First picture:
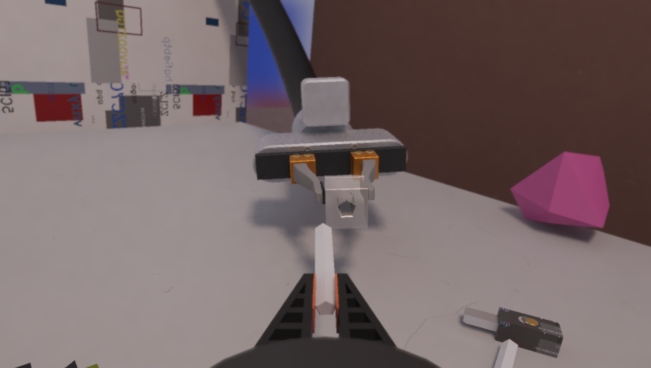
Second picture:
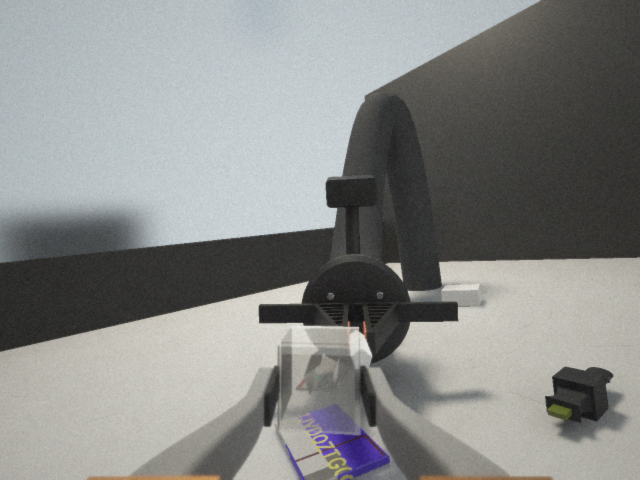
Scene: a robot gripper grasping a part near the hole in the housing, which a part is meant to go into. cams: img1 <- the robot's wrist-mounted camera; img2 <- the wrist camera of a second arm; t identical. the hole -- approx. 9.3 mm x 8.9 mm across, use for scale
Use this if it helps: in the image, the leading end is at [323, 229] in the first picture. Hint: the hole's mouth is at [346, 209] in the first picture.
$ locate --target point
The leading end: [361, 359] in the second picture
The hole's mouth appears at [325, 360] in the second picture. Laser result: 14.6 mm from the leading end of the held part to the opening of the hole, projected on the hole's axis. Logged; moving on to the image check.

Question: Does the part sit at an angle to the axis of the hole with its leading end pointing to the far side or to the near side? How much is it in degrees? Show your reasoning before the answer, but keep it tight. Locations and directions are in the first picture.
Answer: Leading end at [323, 229]
50 mm back along its center line: [325, 302]
If it were straight, that would be at [322, 287]
The difference has a component of 15.2 px to the far side
At about 2.29 px/mm, that's 15.2 / 2.29 = 6.6 mm
Its back end leans asin(6.6 / 50) = 8° that way, so its leading end points to the near side
Answer: 8° to the near side
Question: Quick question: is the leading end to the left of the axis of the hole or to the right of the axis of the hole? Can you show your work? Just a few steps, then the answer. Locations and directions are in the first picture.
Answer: Leading end at [323, 229], hole at [346, 209]
Gap along the axis ≈ 14.6 mm
Pushed straight in, it lands at [323, 218]
Its miss has a component of 23.8 px left
Scale that way ≈ 1.92 px/mm
Offset = 23.8 / 1.92 = 12.4 mm
Answer: Left
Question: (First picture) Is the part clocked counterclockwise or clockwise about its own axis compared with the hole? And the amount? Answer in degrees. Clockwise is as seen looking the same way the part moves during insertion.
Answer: 1° clockwise
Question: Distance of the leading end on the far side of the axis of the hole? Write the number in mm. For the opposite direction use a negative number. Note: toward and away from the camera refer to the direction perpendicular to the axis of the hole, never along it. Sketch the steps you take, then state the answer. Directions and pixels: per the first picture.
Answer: The first picture: leading end at [323, 229], hole at [346, 209]
The second picture: leading end at [361, 359], hole at [325, 360]
Let g be the gap along the axis, d the offset away from the first picture's camera, and s the offset to the right in the first picture
s ≈ -12.4 mm
In the first picture it looks 8.6 mm out along the axis: 0.38 g + 0.92 d + 0.07 s = 8.6
In the second picture it looks 3.2 mm out along the axis: 0.34 g - 0.92 d - 0.18 s = 3.2
Solving: g = 14.5 mm, d = 4.3 mm
Answer: 4.3
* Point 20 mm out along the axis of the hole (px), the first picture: [348, 225]
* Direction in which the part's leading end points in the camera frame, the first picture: [-0.02, -0.44, 0.90]
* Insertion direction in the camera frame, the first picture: [0.00, -0.32, 0.95]
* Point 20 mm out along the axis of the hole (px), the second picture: [329, 342]
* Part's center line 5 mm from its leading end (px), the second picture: [360, 356]
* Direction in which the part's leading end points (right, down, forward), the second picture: [-0.07, -0.13, -0.99]
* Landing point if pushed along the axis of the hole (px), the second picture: [362, 375]
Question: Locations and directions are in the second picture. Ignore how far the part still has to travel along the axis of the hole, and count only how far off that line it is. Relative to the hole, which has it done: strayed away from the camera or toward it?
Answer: away
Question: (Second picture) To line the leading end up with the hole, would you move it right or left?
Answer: Left
